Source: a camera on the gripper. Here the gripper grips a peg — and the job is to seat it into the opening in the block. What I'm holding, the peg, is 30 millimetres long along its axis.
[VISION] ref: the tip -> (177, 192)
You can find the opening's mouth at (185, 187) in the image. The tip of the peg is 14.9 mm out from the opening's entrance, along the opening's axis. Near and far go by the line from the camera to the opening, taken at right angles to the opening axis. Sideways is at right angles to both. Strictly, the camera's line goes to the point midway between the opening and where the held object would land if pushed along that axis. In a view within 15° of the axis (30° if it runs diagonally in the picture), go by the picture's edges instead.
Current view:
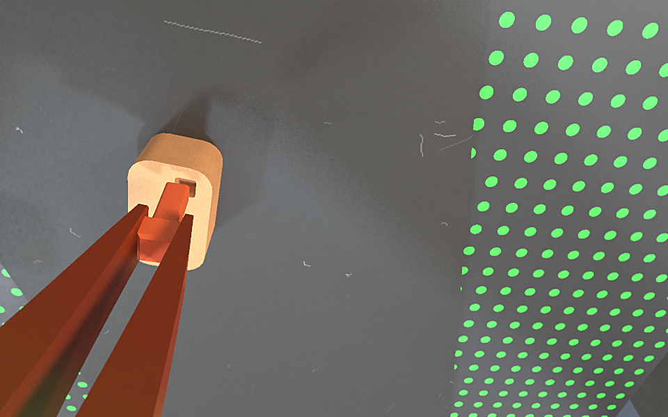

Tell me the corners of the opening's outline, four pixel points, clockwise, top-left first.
(174, 176), (196, 181), (195, 198), (173, 194)
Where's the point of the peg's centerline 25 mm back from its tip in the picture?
(159, 241)
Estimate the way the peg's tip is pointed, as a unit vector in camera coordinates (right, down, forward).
[-0.06, -0.62, 0.78]
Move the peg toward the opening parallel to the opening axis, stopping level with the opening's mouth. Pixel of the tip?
(187, 170)
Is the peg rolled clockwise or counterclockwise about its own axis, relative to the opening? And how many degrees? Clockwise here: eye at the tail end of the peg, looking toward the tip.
clockwise, 1°
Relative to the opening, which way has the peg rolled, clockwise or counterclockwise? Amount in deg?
clockwise, 1°
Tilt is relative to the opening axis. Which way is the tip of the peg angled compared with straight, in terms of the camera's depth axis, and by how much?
Toward the camera, 2°
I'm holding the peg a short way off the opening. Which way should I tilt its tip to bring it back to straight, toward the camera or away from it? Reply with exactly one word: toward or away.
away
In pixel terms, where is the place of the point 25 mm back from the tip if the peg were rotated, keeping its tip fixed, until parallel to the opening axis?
(155, 237)
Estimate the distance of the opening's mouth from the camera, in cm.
18.0 cm
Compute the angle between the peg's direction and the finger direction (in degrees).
6°
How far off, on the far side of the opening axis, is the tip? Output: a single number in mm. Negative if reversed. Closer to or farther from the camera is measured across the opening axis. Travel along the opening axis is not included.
-7.9
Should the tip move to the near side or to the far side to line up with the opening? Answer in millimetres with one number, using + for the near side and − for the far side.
-7.9
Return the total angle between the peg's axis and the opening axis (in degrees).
4°
